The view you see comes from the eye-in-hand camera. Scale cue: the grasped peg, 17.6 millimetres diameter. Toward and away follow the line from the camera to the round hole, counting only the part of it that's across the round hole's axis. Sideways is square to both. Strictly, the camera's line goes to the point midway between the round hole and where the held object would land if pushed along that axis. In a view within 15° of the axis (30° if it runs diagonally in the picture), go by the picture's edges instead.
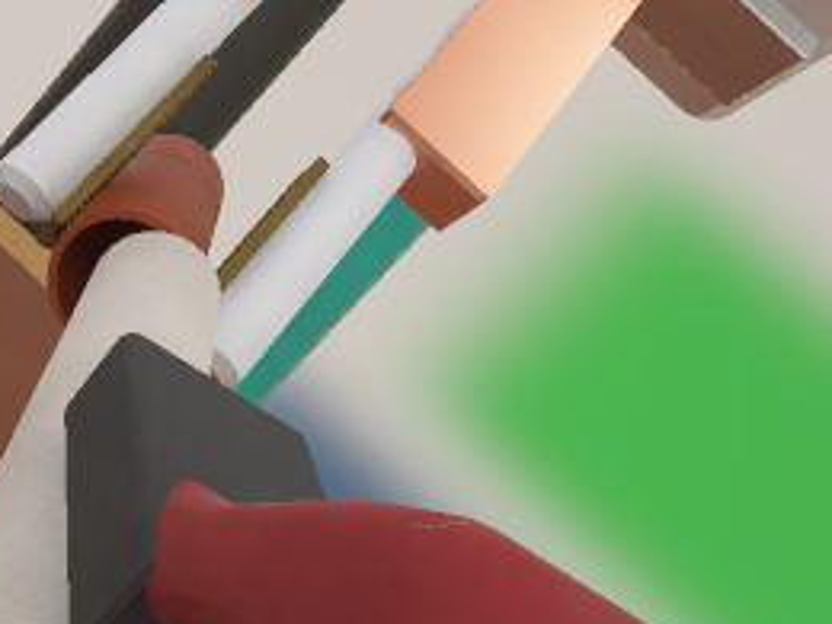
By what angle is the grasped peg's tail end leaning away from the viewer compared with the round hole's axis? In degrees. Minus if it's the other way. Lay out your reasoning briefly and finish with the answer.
If it were straight, the grasped peg would be seen about 18° from end-on
It's seen about 18° from end-on
Its tail end leans 18 - 18 = 0°
=> 0
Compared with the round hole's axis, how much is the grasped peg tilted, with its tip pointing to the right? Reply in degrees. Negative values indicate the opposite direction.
-1
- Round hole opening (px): [120, 283]
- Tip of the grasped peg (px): [154, 294]
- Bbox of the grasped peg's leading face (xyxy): [90, 231, 220, 355]
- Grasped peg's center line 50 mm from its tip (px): [106, 449]
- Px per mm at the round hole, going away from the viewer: 7.0
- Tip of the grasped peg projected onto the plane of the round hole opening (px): [155, 293]
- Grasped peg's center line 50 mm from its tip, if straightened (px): [97, 438]
